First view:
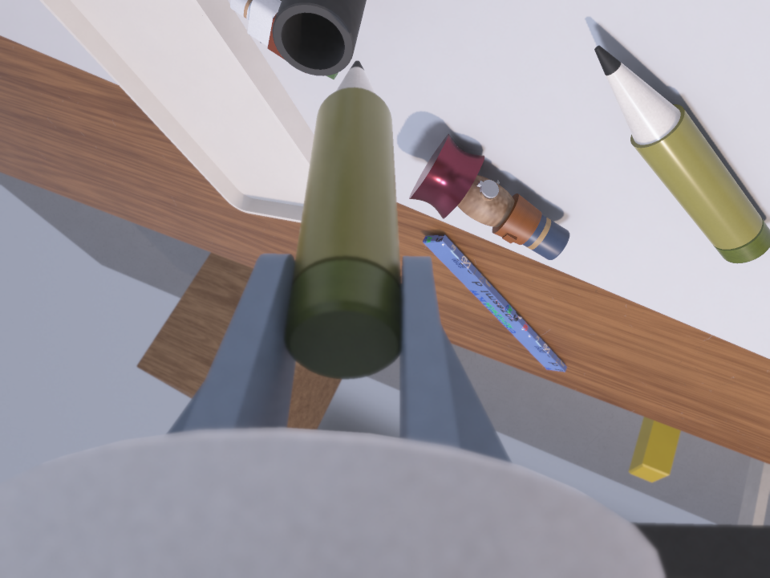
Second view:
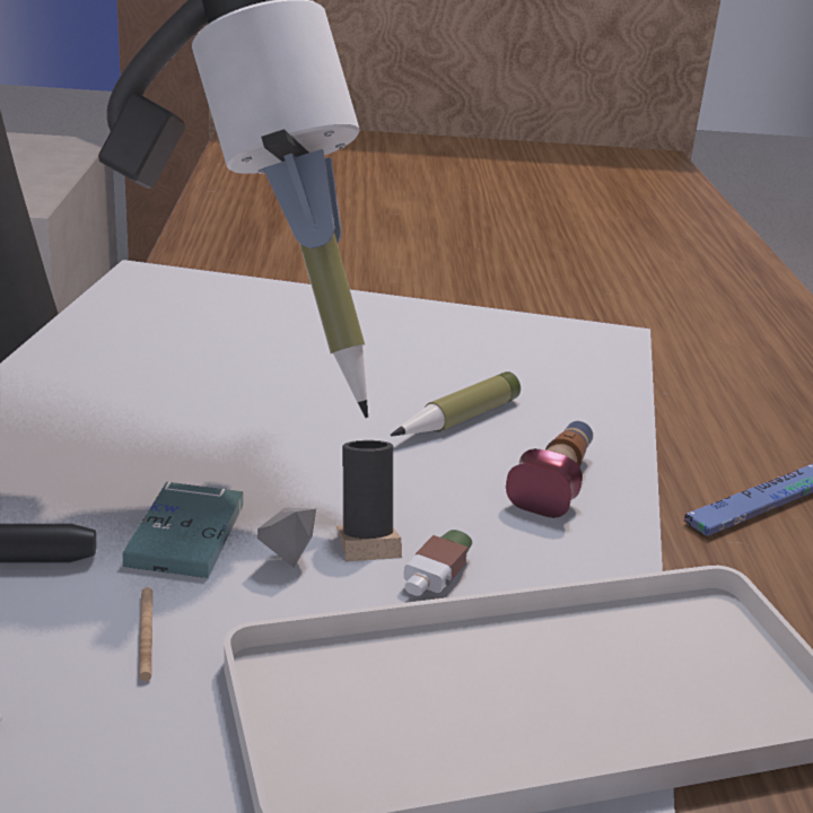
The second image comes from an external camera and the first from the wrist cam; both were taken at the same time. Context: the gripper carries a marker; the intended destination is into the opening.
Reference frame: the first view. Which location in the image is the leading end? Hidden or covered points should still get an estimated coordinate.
(357, 63)
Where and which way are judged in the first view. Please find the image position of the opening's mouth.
(313, 42)
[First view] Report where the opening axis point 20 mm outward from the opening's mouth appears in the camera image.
(298, 89)
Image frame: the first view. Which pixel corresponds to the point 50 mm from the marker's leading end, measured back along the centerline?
(352, 157)
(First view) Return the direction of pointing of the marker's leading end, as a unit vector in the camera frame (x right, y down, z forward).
[-0.02, -0.70, 0.71]
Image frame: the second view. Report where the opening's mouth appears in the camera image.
(367, 444)
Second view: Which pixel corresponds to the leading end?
(366, 418)
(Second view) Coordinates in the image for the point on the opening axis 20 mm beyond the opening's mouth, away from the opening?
(367, 403)
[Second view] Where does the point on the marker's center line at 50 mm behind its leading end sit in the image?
(339, 319)
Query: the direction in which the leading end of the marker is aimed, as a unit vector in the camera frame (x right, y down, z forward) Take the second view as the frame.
[0.27, 0.96, -0.01]
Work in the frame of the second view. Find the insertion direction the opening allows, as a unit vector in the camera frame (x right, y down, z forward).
[0.00, 0.99, 0.17]
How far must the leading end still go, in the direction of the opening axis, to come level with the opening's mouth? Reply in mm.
10.2 mm
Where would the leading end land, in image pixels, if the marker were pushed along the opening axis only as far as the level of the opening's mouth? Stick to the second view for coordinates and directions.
(367, 438)
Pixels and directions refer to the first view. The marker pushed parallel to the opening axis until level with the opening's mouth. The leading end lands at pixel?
(362, 39)
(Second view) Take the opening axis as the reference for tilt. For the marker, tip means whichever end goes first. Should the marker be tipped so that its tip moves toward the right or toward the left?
Its tip should move toward the left.
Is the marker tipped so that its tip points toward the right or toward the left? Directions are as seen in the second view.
Its tip points toward the right.
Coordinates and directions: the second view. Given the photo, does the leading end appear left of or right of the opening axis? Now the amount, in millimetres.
left, 0.4 mm
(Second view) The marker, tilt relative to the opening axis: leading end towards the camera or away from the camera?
towards
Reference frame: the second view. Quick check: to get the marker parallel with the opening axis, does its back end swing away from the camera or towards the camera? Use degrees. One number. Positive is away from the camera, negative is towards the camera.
-11
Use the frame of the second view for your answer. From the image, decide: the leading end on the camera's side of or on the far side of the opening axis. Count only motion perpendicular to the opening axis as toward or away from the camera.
far side
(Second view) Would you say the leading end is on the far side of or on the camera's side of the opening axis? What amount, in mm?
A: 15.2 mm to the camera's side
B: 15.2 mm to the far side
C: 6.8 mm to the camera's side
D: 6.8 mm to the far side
B
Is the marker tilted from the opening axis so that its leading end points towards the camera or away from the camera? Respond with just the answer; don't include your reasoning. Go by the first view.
away
